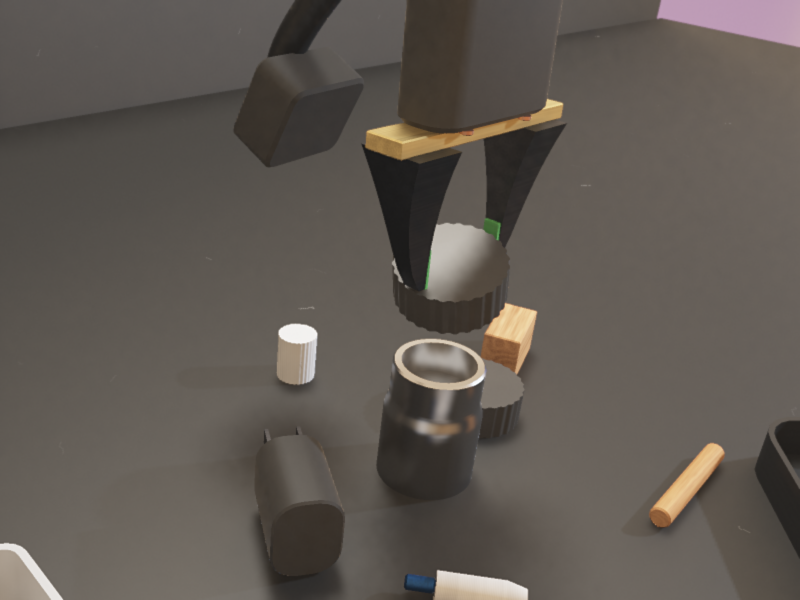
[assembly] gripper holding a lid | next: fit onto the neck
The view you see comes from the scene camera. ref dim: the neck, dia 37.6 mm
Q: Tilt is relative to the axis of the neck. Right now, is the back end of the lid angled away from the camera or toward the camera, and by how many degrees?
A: Toward the camera, 18 degrees
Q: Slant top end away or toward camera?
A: away
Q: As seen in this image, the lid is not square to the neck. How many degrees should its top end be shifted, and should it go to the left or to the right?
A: 5 degrees, to the right
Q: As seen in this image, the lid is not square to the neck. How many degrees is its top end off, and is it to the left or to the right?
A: 5 degrees, to the left
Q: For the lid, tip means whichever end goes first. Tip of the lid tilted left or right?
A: Right
